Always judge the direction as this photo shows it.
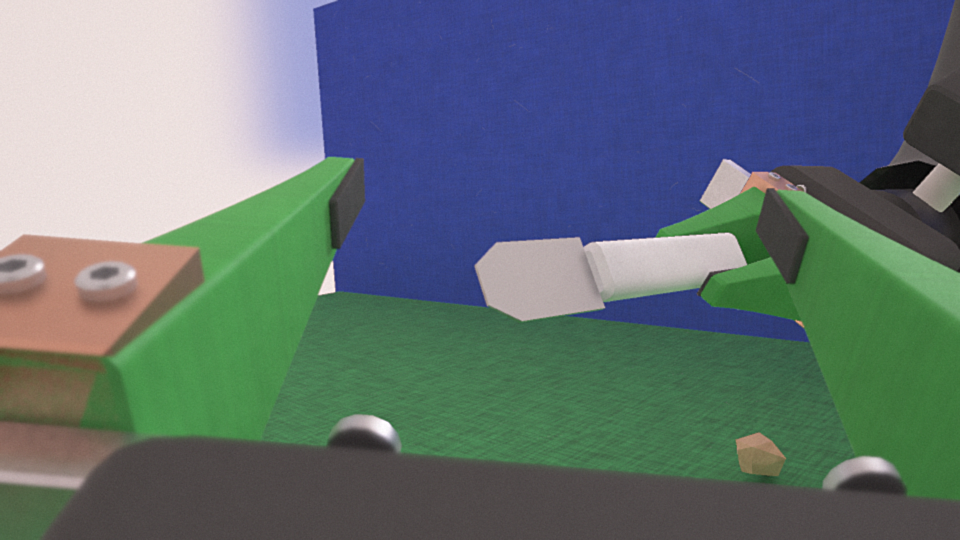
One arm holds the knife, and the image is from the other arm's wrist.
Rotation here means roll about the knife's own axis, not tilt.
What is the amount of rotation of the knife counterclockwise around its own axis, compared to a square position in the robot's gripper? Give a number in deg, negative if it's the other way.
-30.4
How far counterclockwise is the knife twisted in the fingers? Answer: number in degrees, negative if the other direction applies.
-30.4
